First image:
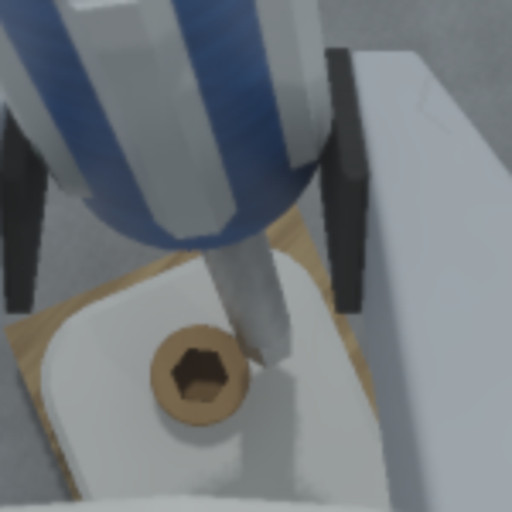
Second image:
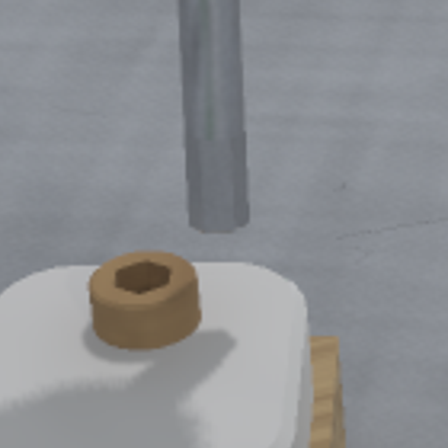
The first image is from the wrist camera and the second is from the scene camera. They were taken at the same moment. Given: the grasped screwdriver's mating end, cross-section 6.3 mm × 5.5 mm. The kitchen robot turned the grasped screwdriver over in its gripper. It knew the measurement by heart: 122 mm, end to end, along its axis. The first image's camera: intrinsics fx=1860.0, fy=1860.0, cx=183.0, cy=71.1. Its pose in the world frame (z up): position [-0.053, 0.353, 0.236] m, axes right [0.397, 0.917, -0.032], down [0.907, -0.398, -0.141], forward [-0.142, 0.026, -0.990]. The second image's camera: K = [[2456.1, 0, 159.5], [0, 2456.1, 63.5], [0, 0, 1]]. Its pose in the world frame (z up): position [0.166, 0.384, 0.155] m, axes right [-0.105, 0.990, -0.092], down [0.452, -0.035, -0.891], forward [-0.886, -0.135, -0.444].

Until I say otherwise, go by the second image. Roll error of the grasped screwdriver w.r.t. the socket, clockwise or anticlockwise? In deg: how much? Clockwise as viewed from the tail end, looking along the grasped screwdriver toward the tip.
Clockwise, 23 degrees
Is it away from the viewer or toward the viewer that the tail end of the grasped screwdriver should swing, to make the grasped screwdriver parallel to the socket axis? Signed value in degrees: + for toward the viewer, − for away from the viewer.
15
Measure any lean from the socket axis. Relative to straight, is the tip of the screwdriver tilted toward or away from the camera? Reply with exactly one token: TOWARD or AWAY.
TOWARD
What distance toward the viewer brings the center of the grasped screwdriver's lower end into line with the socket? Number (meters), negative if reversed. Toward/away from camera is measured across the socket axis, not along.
-0.0009
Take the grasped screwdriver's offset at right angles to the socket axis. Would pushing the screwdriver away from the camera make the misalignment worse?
No
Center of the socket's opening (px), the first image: (199, 375)
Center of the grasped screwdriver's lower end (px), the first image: (267, 342)
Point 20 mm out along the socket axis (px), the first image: (195, 379)
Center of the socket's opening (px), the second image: (142, 277)
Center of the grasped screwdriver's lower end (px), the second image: (219, 227)
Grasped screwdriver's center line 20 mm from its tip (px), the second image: (210, 37)
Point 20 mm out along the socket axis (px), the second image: (123, 108)
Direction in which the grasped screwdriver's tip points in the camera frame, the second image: [0.05, 0.98, 0.20]
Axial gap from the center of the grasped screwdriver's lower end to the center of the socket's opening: 0.0056 m
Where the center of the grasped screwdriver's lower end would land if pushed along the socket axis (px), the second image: (223, 273)
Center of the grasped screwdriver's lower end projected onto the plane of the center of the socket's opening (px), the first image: (267, 342)
